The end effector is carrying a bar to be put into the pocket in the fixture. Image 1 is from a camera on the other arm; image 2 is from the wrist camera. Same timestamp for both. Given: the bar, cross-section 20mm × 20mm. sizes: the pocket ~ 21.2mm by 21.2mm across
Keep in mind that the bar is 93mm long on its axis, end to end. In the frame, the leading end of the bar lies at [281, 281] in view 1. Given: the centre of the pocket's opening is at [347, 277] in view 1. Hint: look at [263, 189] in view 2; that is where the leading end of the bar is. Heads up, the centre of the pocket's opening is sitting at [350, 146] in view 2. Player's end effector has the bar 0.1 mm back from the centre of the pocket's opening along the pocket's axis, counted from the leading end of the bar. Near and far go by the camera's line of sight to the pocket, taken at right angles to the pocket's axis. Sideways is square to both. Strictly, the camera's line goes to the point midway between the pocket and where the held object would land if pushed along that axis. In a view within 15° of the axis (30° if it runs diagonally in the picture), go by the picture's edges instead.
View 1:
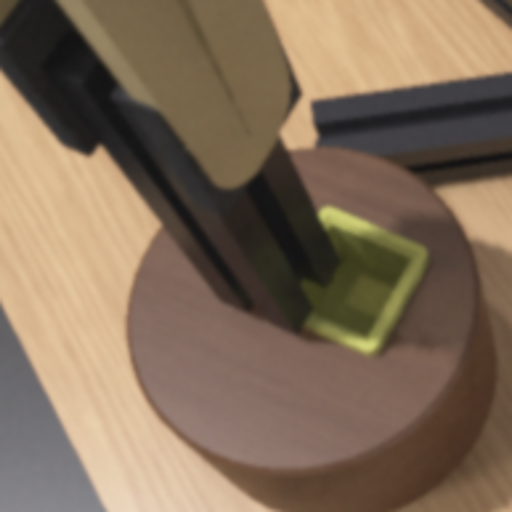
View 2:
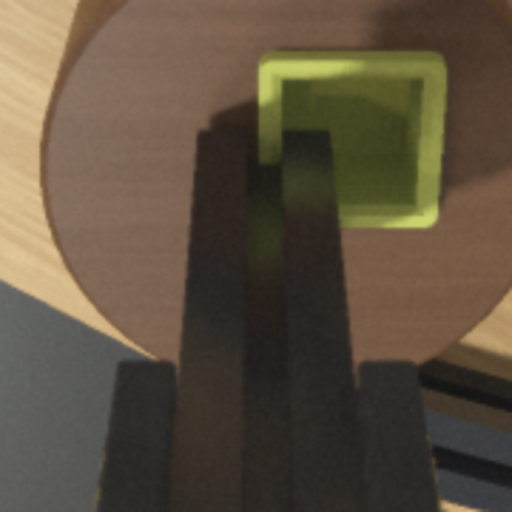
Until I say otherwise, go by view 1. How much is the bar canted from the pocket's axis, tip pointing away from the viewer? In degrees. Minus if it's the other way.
0
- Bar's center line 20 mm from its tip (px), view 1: [257, 243]
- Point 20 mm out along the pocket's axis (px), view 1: [329, 238]
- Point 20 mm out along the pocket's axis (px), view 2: [358, 207]
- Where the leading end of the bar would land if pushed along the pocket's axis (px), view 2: [263, 189]
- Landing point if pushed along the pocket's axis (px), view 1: [281, 281]
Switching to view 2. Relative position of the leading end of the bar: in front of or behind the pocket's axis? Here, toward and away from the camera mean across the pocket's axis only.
Behind
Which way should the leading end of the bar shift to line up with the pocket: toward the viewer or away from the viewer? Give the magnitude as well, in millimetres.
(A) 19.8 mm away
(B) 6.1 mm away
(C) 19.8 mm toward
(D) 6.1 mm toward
D
